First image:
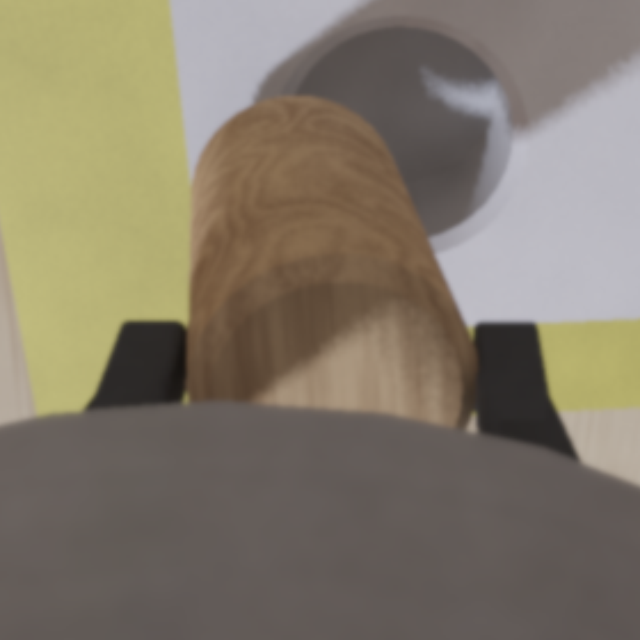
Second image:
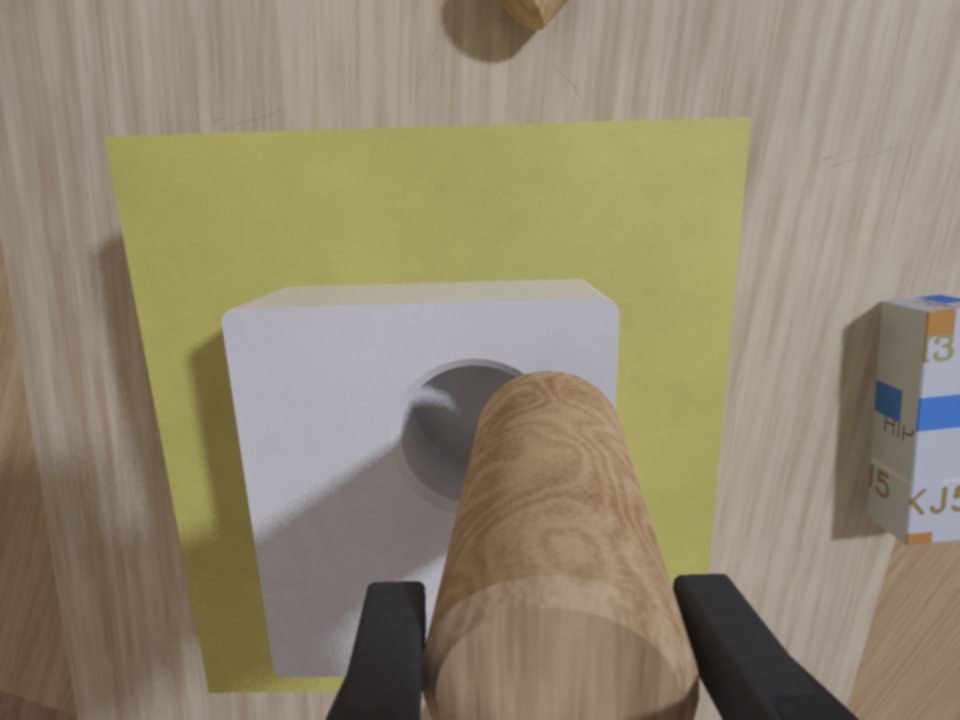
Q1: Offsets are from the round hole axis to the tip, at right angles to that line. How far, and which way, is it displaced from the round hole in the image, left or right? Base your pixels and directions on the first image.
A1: 15 mm left
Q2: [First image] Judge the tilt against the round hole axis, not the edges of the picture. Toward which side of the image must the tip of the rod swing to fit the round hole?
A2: Right
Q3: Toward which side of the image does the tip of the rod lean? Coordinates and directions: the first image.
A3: Left
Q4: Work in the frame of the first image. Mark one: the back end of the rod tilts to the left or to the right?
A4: right
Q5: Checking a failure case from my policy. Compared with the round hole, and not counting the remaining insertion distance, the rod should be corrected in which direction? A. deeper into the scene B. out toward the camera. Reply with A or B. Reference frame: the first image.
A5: B
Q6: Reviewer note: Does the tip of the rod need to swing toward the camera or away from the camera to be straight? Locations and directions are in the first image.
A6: The tip needs to swing 4° toward the camera.
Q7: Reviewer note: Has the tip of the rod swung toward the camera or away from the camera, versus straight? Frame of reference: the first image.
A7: The tip has swung 4° away from the camera.
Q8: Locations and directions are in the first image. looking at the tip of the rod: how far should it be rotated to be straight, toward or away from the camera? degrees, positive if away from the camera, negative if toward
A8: -4°
